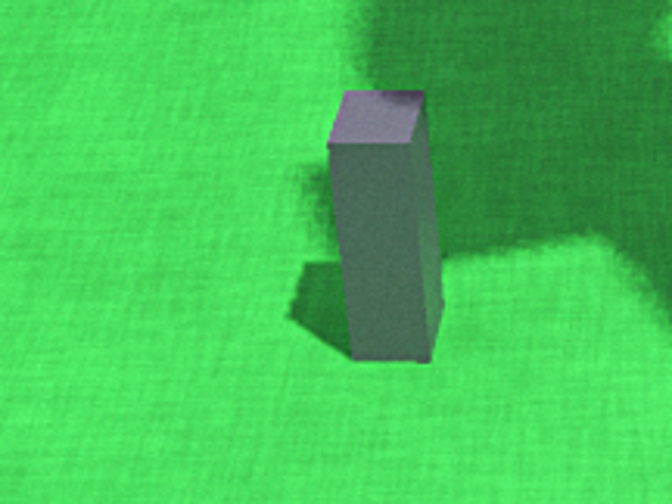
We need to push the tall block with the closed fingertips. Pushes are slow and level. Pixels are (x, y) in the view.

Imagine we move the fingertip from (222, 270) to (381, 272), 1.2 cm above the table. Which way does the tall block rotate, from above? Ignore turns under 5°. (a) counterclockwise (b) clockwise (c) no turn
b
